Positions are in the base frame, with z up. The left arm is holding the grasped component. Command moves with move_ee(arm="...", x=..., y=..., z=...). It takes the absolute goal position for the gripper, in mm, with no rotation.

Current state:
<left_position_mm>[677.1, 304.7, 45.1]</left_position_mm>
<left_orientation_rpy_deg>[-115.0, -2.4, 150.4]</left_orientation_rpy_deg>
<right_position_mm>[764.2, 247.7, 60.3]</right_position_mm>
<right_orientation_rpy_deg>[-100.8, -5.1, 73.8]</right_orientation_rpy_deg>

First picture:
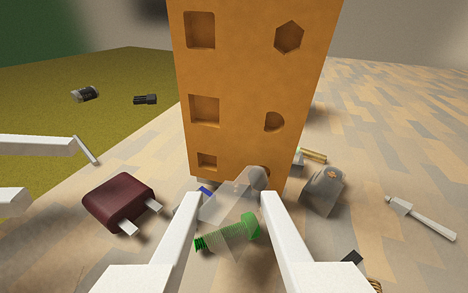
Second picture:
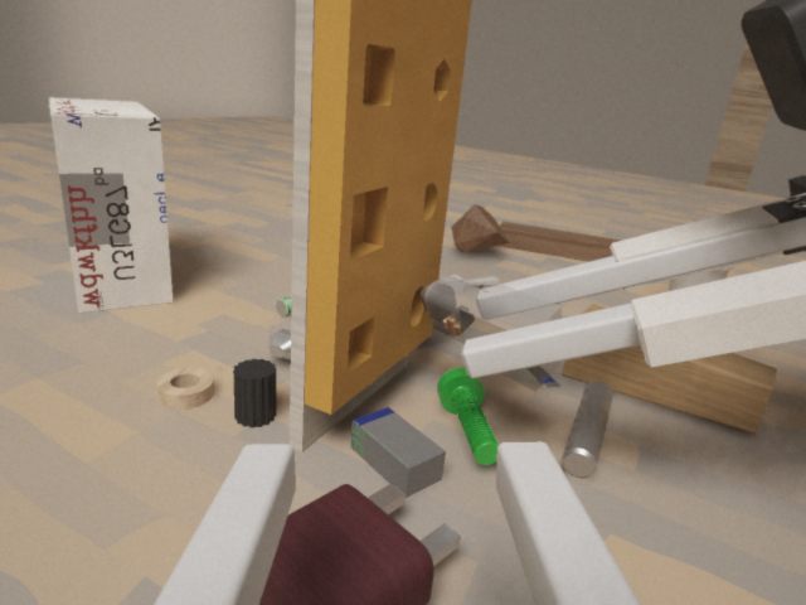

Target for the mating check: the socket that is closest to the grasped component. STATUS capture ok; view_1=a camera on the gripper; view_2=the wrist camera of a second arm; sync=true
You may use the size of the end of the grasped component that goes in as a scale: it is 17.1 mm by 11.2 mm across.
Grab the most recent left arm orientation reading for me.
[-115.0, -2.4, 150.4]

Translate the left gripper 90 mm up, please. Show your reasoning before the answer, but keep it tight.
Now at [677.1, 304.7, 45.1]
Move by [0.0, 0.0, 90.0]
x: 677.1 + 0.0 = 677.1
y: 304.7 + 0.0 = 304.7
z: 45.1 + 90.0 = 135.1
Answer: move_ee(arm="left", x=677.1, y=304.7, z=135.1)
